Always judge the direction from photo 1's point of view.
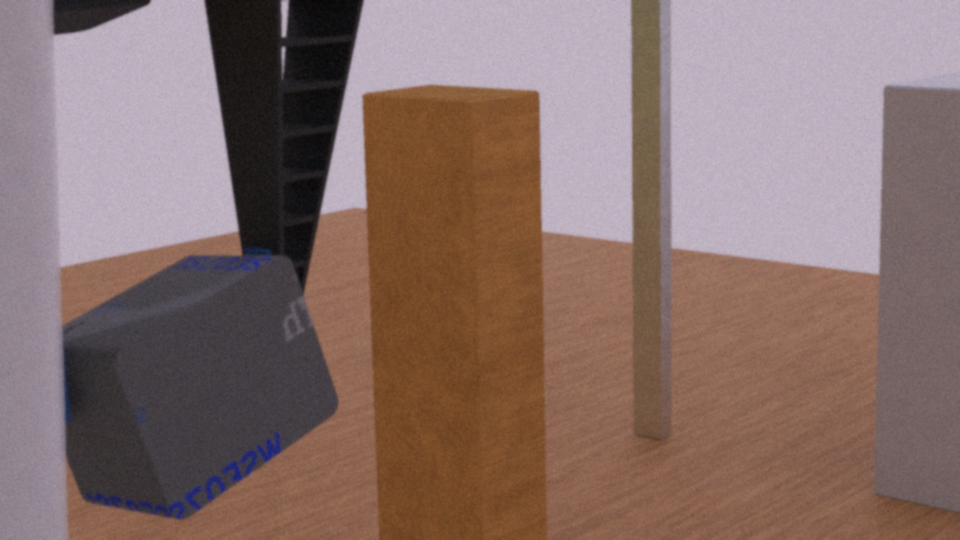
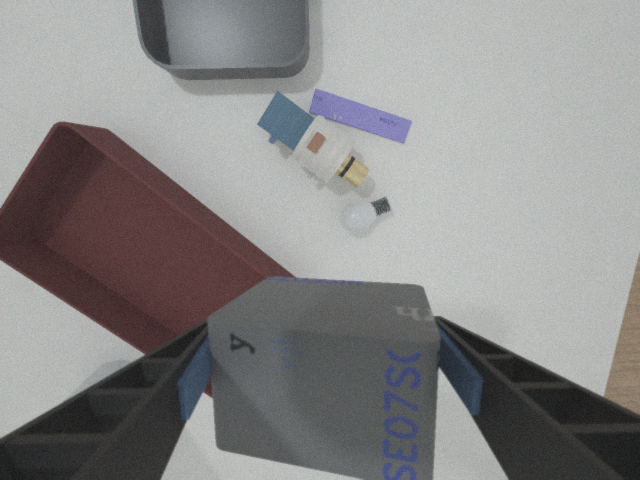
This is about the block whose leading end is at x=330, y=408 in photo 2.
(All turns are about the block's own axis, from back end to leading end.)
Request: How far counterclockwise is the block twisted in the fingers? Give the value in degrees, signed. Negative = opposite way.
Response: 15
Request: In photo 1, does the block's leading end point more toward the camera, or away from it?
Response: Toward
